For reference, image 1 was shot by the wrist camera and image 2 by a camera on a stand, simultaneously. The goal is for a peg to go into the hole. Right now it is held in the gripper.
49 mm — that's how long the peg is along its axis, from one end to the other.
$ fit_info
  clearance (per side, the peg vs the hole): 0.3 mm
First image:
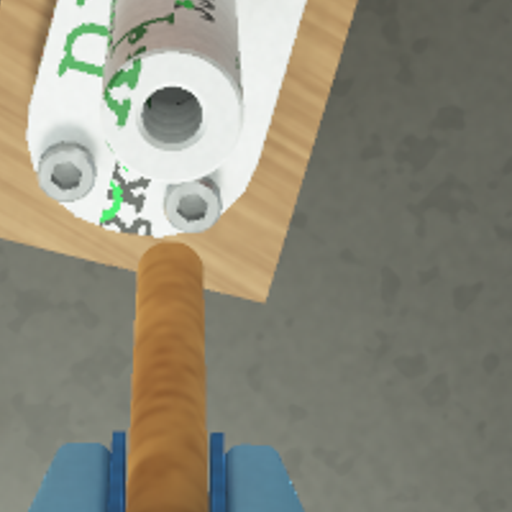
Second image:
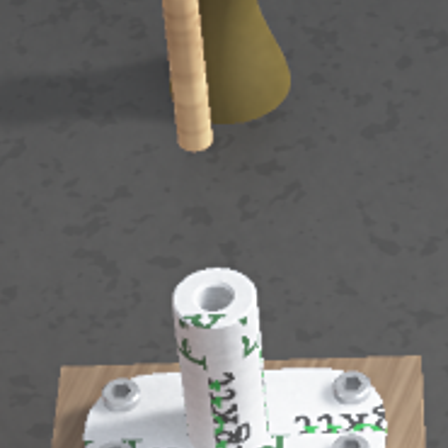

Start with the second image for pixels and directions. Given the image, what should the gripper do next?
It's lined up and straight, so guide it straight in.

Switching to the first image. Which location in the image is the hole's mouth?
(172, 117)

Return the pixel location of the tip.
(170, 268)

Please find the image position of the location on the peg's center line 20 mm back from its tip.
(168, 395)

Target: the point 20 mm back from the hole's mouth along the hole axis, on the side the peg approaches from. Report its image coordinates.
(170, 206)

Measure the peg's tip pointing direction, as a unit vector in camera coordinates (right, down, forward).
[0.00, -0.27, 0.96]

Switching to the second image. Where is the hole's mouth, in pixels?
(213, 296)

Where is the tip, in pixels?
(195, 142)

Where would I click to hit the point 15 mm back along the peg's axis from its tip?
(187, 66)

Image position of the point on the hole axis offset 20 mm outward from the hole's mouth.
(203, 202)

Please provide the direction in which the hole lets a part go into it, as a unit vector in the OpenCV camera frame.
[-0.02, 0.75, 0.66]

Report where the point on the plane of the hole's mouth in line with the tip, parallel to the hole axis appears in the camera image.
(212, 296)

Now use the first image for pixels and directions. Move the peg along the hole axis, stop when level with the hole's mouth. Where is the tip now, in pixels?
(172, 115)
